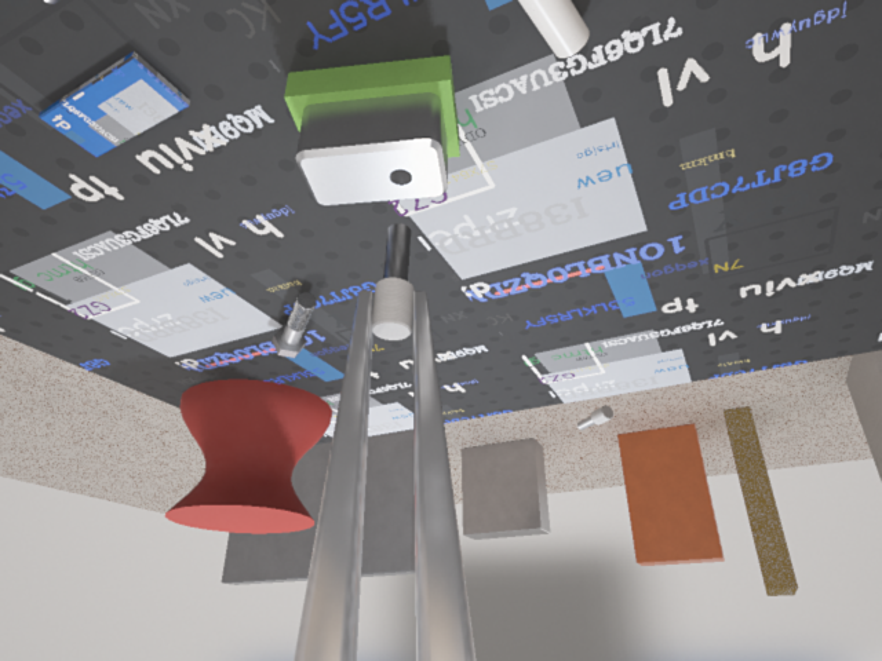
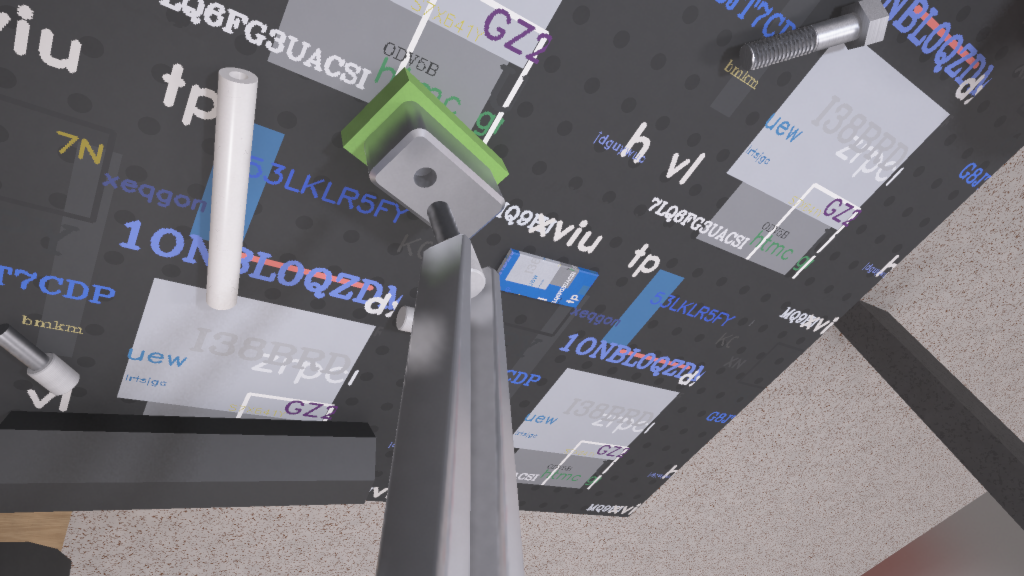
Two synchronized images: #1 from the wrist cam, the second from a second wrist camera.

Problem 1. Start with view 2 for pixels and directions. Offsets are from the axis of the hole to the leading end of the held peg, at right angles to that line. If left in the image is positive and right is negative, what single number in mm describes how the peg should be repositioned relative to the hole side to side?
+0.8 mm

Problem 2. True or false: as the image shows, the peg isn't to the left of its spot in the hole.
True

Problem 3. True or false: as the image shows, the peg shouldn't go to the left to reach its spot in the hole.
False
